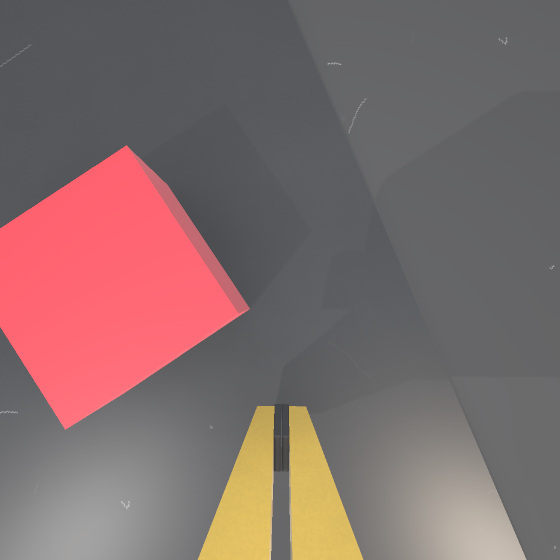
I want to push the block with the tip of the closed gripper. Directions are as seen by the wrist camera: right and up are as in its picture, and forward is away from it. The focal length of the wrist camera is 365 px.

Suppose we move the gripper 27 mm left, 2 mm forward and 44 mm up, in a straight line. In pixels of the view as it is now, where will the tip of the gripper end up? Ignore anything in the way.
(197, 280)

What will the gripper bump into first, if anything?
The block
